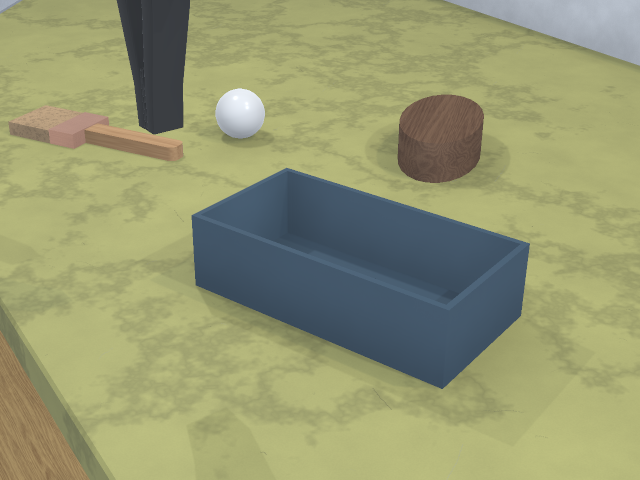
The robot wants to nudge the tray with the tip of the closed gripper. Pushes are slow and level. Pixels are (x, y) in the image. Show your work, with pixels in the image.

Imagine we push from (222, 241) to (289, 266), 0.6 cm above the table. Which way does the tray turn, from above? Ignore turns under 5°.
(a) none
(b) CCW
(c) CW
Center of mass: (355, 275)
Looking along the push, its line passes 0.1 cm left of the center of mass.
That leaves almost no lever to turn it.
Answer: a
